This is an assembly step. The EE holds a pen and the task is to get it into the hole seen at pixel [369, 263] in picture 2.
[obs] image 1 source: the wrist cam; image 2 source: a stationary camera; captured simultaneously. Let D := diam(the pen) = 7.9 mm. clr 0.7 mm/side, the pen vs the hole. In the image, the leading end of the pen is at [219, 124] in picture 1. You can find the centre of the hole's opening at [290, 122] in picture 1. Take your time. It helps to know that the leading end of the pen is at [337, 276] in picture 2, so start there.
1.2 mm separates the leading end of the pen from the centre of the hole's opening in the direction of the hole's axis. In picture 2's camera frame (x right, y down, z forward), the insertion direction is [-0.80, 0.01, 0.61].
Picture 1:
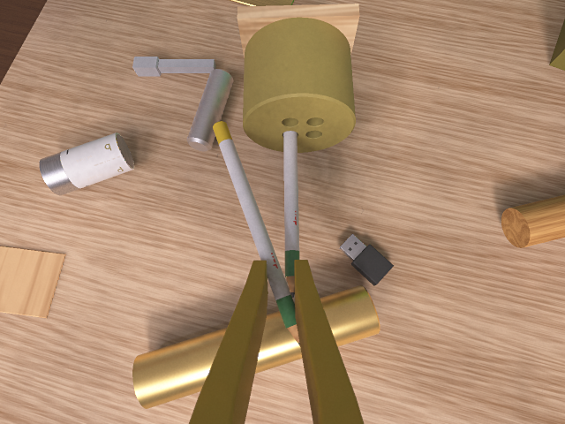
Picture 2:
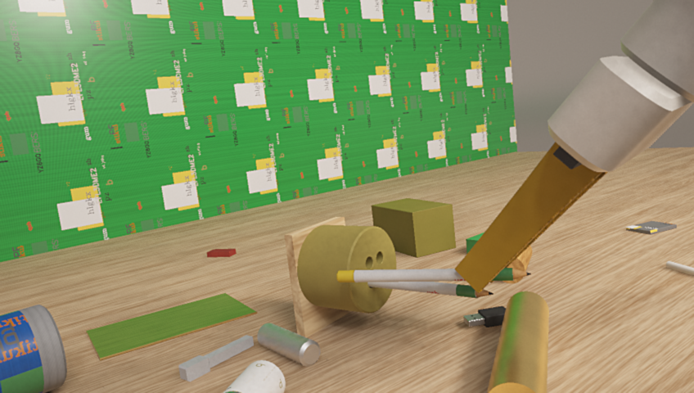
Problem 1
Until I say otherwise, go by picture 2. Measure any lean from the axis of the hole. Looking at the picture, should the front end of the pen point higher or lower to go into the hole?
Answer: higher
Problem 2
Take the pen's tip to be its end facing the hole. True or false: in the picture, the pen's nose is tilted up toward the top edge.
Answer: False
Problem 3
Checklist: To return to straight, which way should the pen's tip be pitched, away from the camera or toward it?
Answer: The tip should be pitched 19° away from the camera.
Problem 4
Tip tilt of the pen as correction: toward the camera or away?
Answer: As correction, the tip should be tilted 19° away from the camera.
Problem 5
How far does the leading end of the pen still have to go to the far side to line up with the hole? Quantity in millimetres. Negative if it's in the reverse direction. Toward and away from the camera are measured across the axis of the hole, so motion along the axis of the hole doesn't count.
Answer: 37.4
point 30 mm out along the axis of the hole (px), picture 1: [291, 173]
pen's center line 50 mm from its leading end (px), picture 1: [249, 205]
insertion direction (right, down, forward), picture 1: [-0.01, -0.95, 0.30]
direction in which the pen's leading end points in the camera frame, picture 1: [-0.35, -0.90, 0.27]
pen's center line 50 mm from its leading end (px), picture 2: [411, 275]
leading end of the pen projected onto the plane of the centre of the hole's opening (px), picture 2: [336, 276]
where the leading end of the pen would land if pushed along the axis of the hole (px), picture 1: [219, 122]
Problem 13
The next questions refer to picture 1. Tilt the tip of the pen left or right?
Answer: Right
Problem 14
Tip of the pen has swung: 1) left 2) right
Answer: 1
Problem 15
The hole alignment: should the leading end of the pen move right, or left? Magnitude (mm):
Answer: right, 39.0 mm
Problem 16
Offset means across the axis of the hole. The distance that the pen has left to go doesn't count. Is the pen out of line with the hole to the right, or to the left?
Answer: left
